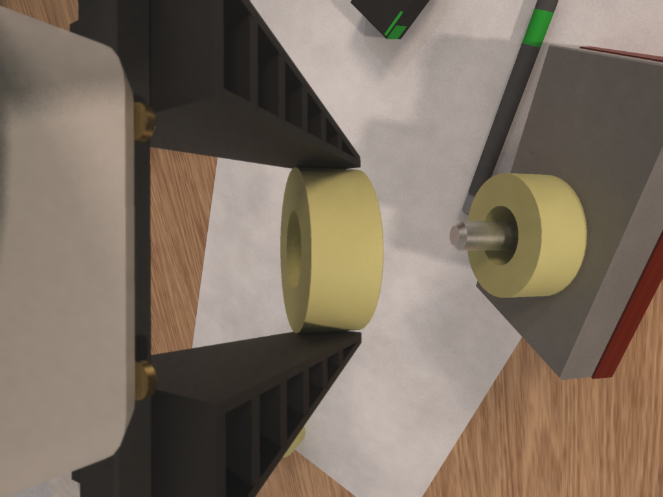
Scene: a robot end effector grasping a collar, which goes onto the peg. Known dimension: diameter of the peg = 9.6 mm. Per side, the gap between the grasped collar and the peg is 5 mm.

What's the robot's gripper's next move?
Move the collar 4.0 mm up in the image and 20.1 mm farther from the camera. Then guide it straight on.
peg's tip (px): (454, 235)
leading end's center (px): (355, 249)
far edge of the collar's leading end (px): (333, 248)
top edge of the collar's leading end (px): (354, 170)
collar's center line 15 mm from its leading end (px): (297, 250)
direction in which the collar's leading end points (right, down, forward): [0.96, -0.01, 0.26]
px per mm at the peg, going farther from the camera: 1.6
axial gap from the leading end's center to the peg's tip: 39.8 mm
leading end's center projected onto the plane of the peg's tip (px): (491, 248)
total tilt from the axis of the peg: 0.1°
